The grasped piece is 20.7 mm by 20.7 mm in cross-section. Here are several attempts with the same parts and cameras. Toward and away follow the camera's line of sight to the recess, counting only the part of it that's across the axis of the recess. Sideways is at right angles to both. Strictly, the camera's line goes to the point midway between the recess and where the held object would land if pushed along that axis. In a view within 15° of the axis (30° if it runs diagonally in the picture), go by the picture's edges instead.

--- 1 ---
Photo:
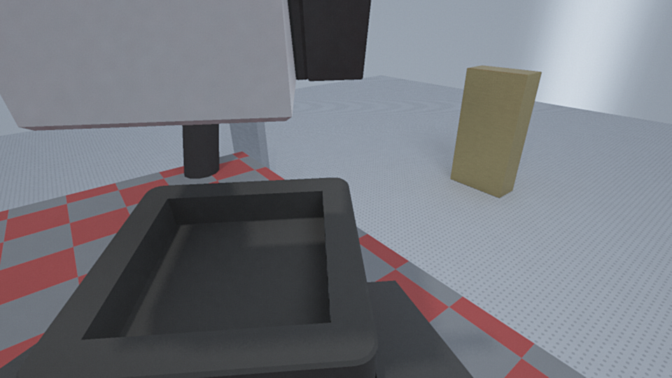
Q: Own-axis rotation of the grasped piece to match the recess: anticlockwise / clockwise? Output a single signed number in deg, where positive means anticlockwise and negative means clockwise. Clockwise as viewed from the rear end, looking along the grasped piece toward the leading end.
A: 0

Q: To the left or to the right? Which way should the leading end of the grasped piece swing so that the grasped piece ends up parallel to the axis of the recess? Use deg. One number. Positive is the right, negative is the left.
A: 0

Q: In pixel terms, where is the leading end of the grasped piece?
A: (196,89)

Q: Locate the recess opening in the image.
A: (231,247)

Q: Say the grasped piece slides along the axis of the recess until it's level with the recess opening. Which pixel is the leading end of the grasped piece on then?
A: (236,256)

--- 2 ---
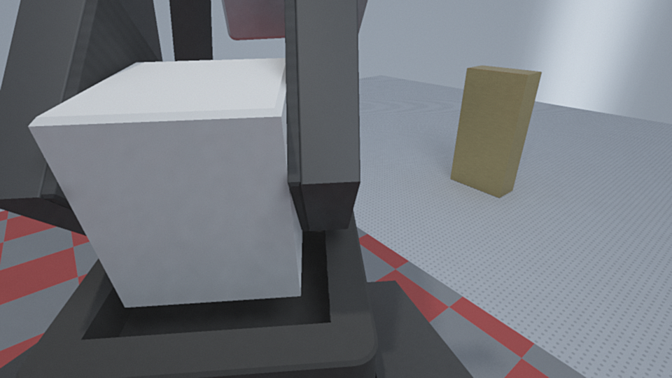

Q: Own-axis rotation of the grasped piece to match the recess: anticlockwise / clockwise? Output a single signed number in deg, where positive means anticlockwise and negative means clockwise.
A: 0

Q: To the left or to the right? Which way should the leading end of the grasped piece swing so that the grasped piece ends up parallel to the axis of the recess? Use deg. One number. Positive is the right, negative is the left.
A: 0

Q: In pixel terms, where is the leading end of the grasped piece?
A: (231,246)

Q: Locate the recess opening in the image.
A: (231,247)

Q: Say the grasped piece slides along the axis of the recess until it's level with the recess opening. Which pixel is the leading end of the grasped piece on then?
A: (231,247)

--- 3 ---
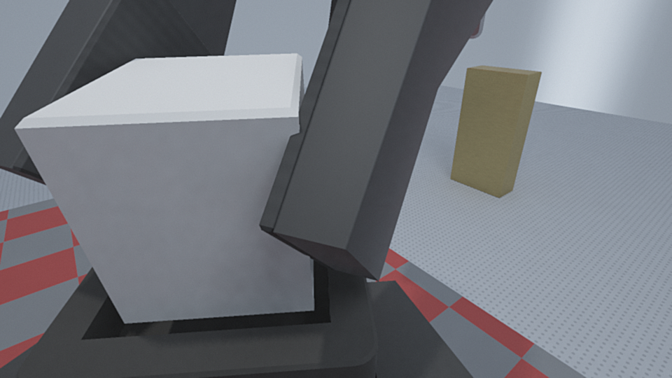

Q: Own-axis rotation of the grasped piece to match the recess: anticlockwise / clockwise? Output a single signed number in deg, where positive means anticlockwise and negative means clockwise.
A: 0

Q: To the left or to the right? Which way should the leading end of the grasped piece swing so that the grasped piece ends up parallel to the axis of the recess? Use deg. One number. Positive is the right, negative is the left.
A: 0

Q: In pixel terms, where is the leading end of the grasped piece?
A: (237,254)

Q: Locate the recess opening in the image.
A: (231,247)

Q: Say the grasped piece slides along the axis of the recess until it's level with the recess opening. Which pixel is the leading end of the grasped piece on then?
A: (239,261)

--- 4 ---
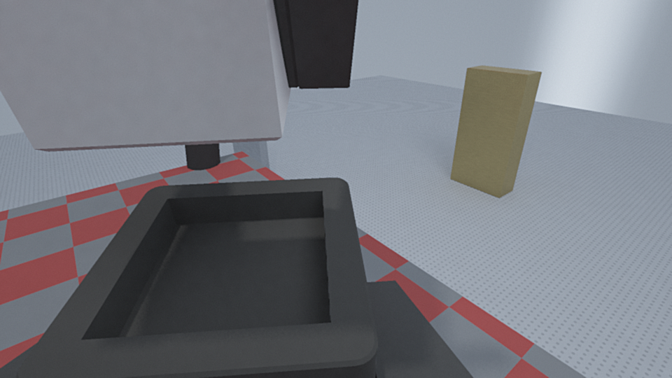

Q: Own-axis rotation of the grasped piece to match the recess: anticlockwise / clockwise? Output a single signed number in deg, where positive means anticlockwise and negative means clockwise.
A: 1

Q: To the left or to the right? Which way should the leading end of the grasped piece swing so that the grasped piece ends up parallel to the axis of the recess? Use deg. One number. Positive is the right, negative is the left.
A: -1

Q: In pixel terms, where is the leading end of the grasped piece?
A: (196,106)

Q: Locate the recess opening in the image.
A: (231,247)

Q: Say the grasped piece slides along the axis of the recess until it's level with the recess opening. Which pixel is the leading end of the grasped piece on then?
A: (231,250)

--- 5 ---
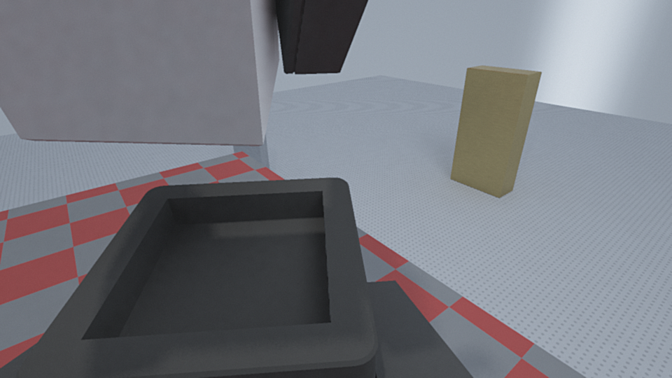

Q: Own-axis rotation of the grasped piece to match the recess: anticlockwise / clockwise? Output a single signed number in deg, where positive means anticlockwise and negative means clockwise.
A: 1

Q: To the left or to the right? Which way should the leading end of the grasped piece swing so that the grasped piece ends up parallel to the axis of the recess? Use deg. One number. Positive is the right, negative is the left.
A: 1

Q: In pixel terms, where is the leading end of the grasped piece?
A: (180,94)

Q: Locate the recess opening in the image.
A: (231,247)

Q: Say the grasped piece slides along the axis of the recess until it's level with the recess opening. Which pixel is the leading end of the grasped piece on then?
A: (219,244)

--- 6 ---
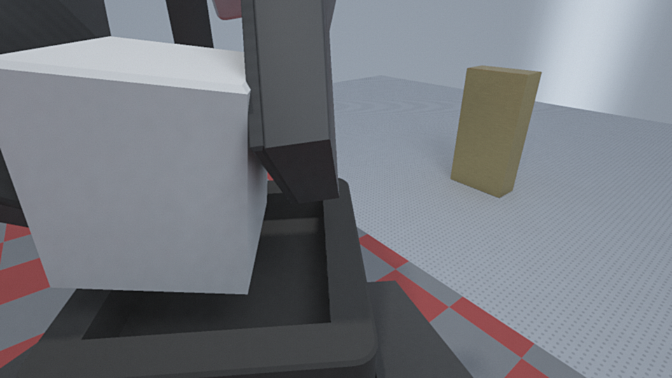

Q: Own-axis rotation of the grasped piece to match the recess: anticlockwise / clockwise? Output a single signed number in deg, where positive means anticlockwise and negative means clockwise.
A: 0

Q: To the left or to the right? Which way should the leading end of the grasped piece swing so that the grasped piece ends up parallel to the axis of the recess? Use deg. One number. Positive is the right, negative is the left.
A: 9

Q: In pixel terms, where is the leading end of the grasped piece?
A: (182,238)

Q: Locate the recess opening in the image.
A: (231,247)

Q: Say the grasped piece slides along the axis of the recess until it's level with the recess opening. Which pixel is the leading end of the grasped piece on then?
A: (187,254)

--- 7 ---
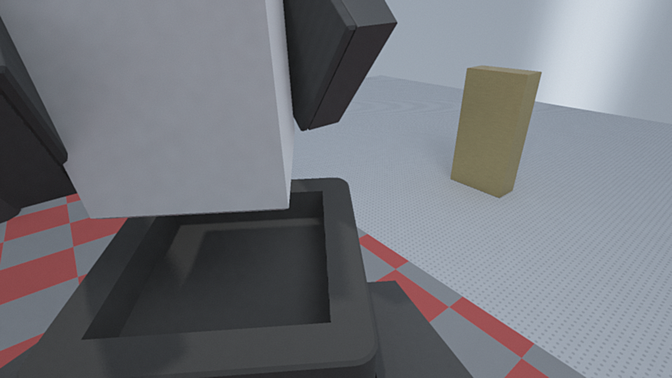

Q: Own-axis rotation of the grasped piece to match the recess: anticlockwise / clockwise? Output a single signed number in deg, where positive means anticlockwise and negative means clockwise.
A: 0

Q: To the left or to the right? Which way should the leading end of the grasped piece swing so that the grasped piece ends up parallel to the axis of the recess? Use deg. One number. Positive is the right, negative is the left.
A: 0

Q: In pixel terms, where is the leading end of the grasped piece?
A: (214,169)

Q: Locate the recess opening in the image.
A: (231,247)

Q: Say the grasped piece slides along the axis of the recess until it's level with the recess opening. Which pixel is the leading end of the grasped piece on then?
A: (230,237)

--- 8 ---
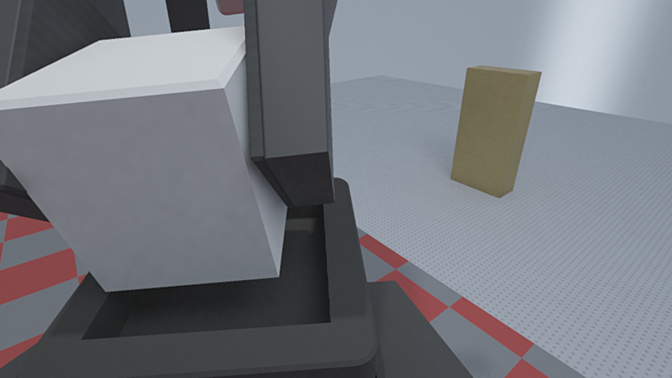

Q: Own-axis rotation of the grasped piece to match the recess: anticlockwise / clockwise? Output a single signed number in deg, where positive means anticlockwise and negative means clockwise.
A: 2

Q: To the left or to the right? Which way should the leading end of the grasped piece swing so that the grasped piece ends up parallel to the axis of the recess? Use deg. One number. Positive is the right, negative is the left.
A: -5

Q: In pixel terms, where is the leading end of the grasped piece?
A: (214,227)

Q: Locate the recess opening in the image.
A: (231,247)

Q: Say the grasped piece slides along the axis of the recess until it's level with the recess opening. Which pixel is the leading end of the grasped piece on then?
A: (219,243)
